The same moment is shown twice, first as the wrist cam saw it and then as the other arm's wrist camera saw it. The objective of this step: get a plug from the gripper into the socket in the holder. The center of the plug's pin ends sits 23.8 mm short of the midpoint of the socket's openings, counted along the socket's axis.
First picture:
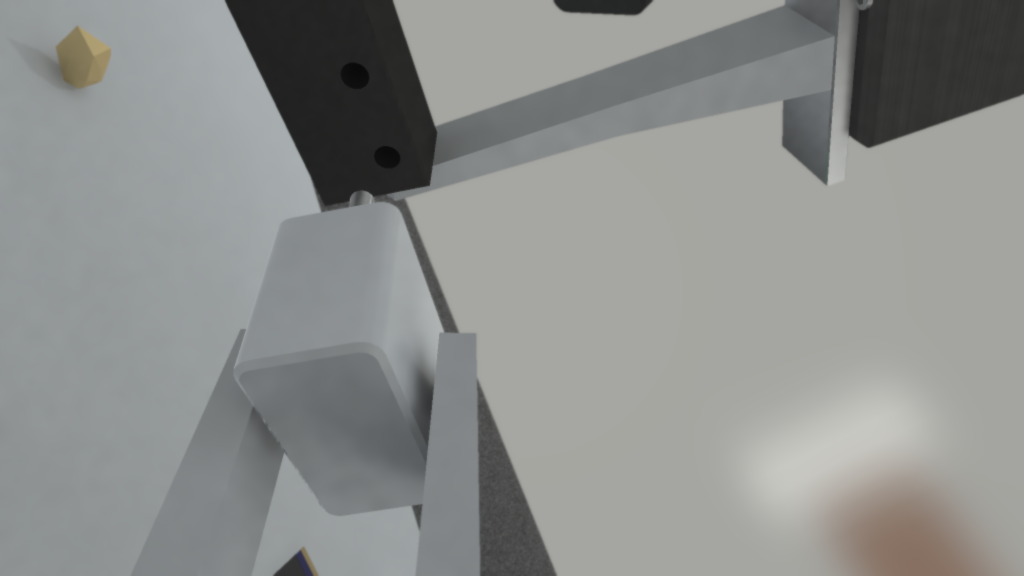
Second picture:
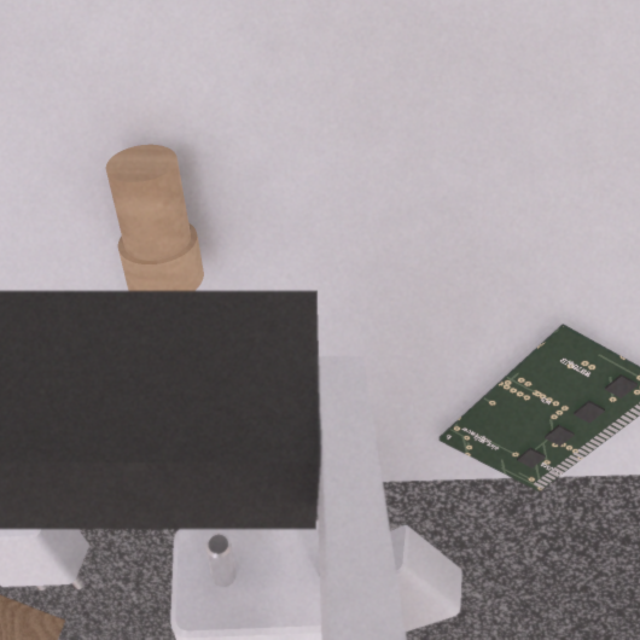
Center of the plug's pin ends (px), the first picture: (378, 238)
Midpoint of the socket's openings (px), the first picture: (371, 118)
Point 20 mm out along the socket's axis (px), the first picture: (356, 172)
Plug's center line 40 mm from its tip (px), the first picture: (355, 401)
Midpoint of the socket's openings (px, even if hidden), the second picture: (184, 486)
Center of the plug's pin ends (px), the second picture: (275, 542)
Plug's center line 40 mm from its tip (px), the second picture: (278, 616)
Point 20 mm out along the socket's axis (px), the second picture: (196, 533)
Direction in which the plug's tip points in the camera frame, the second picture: [-0.01, -0.59, -0.81]
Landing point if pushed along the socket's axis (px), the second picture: (274, 486)
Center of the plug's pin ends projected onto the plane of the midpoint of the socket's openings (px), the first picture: (392, 170)
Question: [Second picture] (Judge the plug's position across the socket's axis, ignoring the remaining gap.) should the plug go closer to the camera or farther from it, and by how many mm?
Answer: farther from the camera, 2.2 mm
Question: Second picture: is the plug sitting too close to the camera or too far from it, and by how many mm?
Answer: too close to the camera, 2.2 mm
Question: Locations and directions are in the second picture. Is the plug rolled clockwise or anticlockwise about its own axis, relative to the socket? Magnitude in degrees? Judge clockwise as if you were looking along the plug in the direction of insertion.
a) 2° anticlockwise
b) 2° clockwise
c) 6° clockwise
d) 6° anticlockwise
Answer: b
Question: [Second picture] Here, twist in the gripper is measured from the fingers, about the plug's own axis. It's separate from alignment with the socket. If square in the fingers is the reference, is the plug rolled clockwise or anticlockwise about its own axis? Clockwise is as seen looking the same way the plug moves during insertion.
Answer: Anticlockwise
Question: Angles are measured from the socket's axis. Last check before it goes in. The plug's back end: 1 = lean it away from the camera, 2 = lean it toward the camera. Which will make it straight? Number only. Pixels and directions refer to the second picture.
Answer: 1
